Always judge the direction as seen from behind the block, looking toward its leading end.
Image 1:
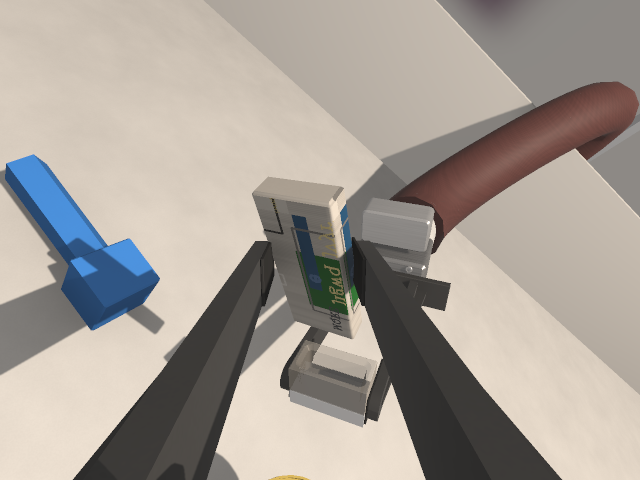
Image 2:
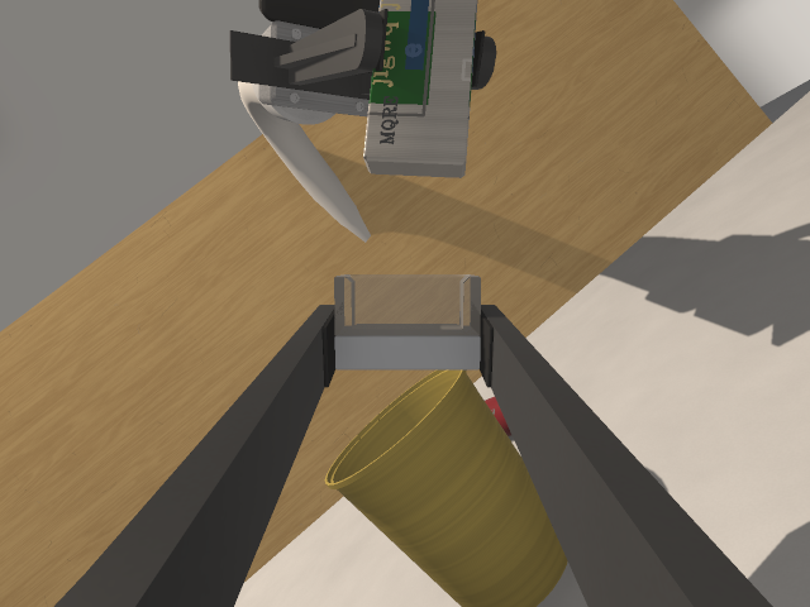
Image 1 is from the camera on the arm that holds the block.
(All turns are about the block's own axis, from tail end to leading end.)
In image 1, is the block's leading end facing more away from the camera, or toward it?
Away
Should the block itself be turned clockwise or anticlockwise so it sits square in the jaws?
Anticlockwise
